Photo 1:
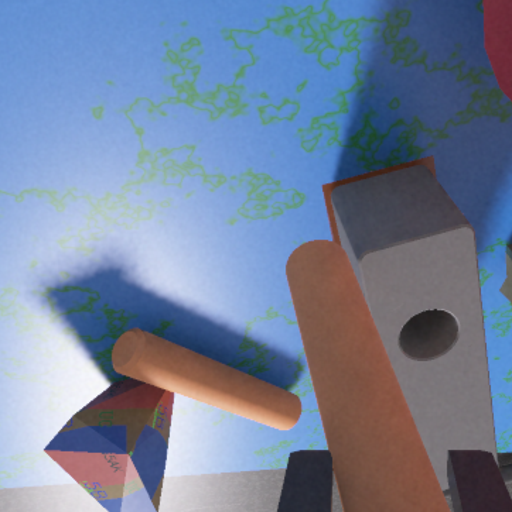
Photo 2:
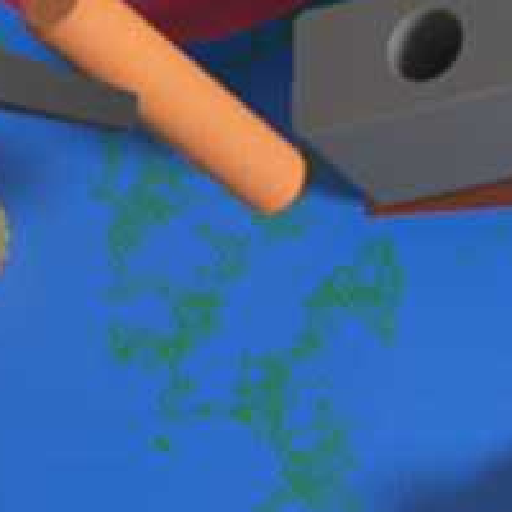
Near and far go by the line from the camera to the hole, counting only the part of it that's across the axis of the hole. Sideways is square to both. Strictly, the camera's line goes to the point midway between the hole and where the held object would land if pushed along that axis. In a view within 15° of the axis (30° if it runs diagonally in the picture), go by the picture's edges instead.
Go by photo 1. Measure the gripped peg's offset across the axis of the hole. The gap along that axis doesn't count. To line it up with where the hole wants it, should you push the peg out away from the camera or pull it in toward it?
Push out
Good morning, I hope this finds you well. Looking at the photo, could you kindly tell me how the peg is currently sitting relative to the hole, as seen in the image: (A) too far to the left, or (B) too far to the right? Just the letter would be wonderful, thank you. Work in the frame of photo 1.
A
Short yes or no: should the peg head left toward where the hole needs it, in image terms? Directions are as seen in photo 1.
No
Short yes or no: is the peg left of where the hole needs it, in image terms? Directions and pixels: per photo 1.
Yes
